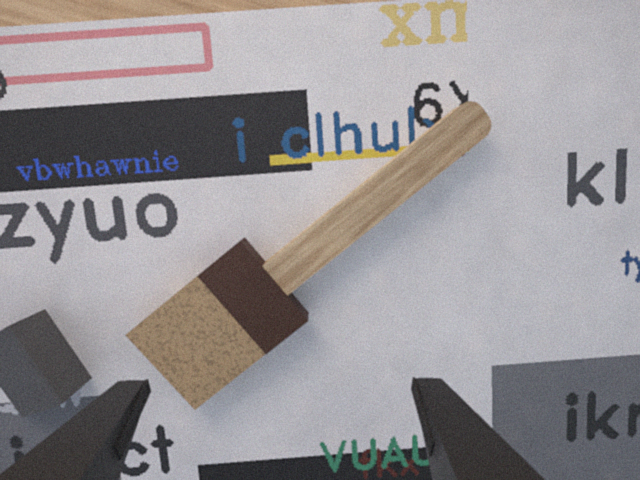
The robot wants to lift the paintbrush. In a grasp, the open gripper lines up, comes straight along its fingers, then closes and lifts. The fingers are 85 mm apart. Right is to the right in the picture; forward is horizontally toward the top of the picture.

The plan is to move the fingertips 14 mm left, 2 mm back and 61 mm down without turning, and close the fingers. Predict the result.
A finger hits the paintbrush on the way in.
